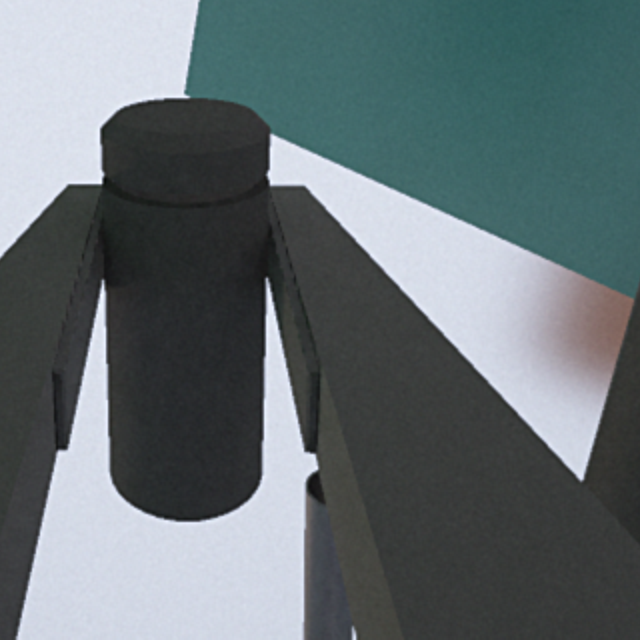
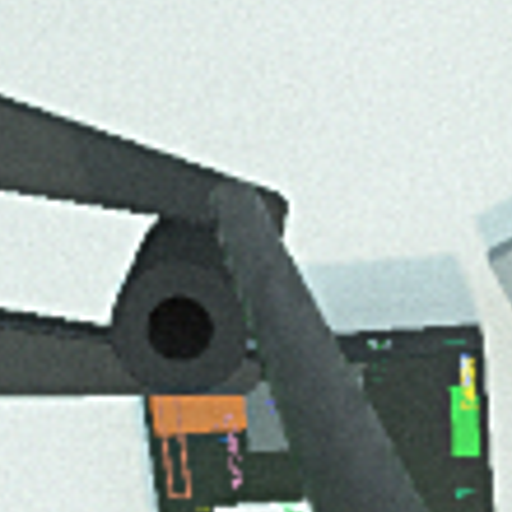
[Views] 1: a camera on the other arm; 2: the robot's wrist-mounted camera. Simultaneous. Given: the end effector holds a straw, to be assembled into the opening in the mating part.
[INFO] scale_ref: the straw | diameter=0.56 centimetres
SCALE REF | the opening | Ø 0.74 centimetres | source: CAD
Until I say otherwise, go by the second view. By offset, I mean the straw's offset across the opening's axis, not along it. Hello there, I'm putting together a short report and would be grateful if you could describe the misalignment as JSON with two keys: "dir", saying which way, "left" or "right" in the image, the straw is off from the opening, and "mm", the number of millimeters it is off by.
{"dir": "right", "mm": 6}
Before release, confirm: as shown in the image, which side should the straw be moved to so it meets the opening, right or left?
Left
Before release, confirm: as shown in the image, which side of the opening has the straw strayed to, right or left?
Right
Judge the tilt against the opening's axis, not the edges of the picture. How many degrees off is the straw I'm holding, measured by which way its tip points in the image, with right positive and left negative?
-6.0°
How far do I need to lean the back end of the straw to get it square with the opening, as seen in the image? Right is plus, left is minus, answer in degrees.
-6.0°
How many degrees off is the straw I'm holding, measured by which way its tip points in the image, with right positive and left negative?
-6.0°
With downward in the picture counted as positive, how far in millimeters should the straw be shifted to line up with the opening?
+15 mm
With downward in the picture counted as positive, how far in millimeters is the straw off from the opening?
-15 mm
